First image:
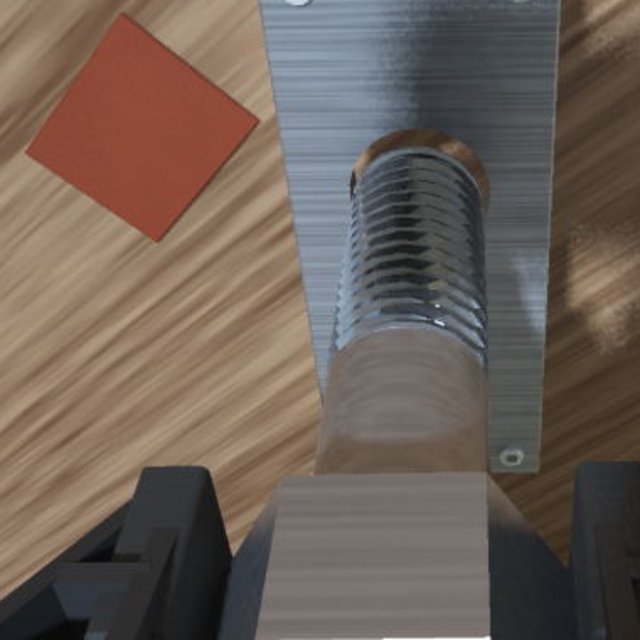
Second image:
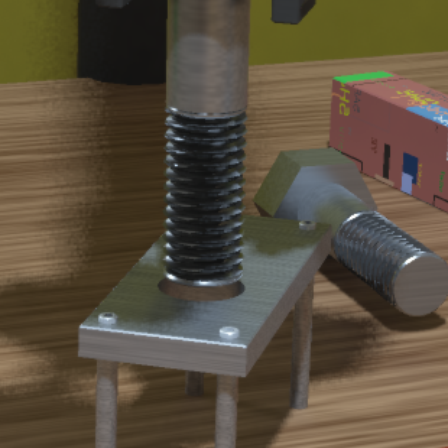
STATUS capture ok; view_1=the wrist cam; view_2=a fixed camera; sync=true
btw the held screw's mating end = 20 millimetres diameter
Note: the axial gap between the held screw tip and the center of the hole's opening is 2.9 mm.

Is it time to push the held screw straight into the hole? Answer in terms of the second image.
Yes. It's lined up and straight, so guide it straight in.
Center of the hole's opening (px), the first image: (420, 194)
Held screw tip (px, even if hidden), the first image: (418, 203)
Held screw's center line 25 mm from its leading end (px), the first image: (412, 302)
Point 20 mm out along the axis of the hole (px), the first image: (414, 269)
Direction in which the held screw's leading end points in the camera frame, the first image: [-0.01, -0.71, 0.71]
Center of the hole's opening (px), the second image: (201, 286)
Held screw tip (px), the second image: (202, 275)
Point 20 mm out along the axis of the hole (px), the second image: (204, 208)
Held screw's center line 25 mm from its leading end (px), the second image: (204, 176)
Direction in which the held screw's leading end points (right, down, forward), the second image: [-0.03, 0.93, 0.36]
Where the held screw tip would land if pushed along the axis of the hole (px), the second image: (202, 286)
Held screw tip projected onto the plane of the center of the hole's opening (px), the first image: (418, 193)
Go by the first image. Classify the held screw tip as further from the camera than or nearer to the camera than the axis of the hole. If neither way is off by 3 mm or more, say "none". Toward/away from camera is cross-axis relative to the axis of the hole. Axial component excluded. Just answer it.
none
